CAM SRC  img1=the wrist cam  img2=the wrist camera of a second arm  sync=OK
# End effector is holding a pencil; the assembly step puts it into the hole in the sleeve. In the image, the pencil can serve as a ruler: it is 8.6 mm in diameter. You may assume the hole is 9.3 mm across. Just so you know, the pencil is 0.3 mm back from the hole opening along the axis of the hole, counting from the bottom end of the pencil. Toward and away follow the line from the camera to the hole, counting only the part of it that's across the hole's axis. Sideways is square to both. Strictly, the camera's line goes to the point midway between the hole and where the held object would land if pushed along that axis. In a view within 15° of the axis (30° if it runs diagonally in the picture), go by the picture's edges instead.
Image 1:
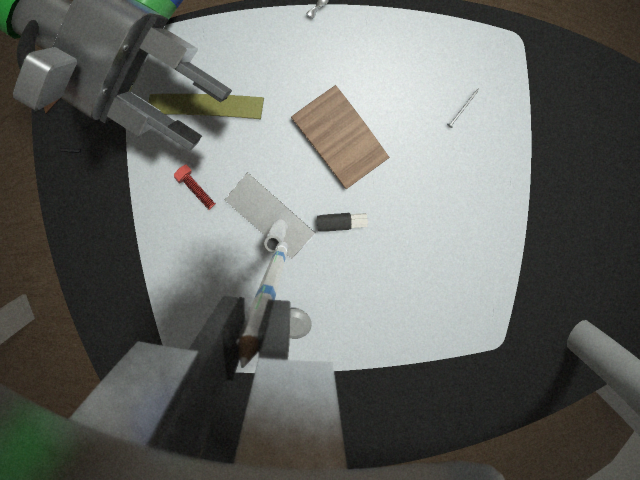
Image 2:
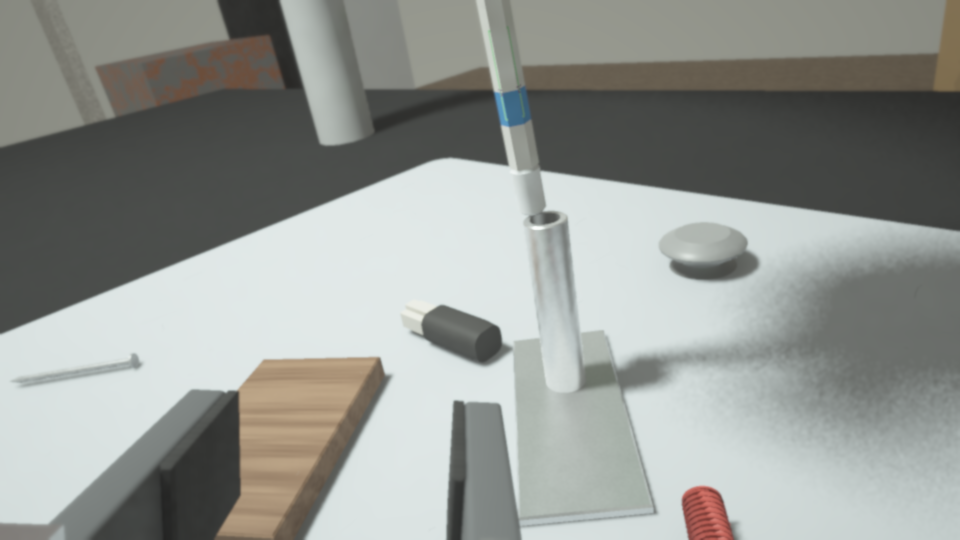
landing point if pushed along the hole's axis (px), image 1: (282,246)
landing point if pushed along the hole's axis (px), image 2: (533,211)
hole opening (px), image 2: (545,218)
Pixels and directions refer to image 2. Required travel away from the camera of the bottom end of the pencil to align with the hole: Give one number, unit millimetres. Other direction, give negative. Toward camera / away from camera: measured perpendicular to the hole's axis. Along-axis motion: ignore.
-6.8
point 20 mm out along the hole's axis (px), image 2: (536,152)
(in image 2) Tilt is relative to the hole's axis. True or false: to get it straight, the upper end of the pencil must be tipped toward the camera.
False
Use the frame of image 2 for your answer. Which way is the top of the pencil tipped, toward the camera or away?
toward
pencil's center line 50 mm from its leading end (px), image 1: (275,266)
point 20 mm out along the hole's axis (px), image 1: (269,252)
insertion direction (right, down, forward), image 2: [0.16, 0.89, 0.43]
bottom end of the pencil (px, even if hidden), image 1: (282,247)
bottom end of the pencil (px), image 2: (532,210)
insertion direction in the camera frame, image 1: [-0.03, -0.26, 0.96]
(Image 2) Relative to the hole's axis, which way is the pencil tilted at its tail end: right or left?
left
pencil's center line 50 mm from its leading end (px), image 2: (500,41)
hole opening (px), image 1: (272,244)
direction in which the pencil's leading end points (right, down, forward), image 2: [0.21, 0.87, 0.46]
